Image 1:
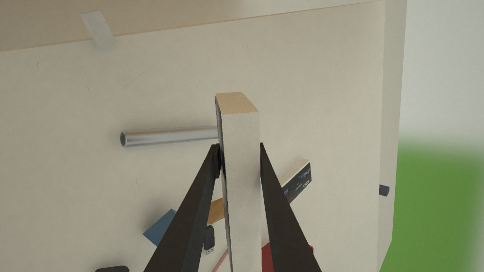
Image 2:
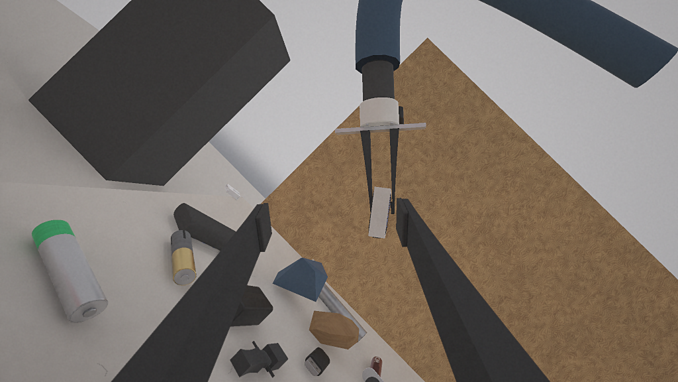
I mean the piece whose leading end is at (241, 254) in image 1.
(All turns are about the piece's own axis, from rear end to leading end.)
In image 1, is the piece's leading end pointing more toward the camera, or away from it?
Away
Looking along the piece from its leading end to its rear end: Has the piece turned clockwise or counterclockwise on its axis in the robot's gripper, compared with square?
Clockwise
